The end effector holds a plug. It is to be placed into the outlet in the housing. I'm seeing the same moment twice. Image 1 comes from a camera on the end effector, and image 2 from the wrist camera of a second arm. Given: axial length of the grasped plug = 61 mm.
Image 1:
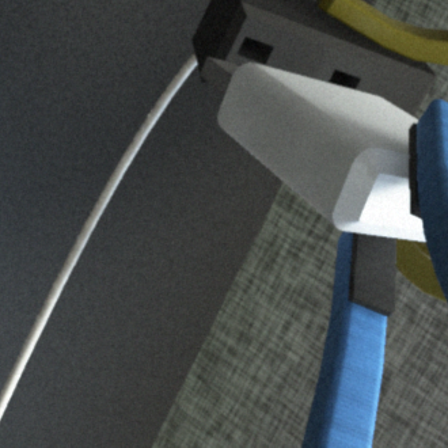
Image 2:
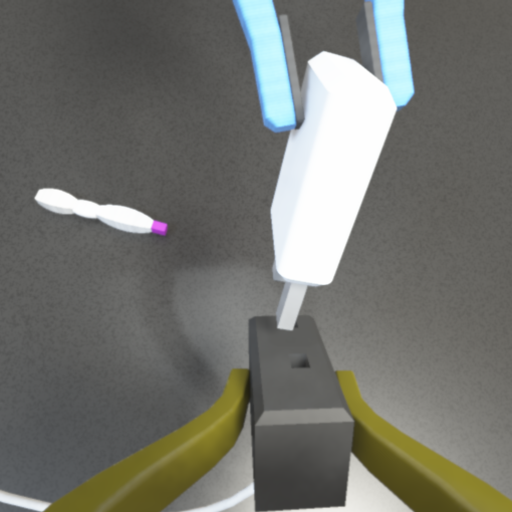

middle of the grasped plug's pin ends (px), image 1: (261, 80)
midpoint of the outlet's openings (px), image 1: (300, 67)
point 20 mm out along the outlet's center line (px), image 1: (320, 109)
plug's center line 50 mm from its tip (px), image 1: (402, 180)
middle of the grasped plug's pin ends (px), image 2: (281, 297)
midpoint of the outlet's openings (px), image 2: (293, 339)
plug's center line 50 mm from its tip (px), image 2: (335, 120)
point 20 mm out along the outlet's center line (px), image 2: (296, 269)
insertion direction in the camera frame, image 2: [-0.03, 0.93, 0.36]
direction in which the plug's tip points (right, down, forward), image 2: [-0.24, 0.80, 0.56]
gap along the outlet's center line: 8 mm
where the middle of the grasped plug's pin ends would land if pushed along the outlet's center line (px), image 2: (280, 324)
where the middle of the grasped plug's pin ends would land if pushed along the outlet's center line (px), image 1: (255, 63)
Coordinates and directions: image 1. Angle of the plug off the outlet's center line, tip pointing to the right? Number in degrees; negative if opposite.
-18
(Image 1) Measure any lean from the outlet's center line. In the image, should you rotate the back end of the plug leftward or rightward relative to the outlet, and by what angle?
Leftward, 18°
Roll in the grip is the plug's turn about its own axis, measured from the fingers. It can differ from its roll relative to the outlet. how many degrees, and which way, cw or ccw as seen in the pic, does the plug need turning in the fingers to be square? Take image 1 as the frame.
6° ccw
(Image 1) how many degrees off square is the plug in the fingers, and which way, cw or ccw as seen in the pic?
6° cw
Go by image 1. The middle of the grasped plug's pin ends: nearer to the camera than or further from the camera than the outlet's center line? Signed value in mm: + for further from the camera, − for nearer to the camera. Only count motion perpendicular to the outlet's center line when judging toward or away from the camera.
-5
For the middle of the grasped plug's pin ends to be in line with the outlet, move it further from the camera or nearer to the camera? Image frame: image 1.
further
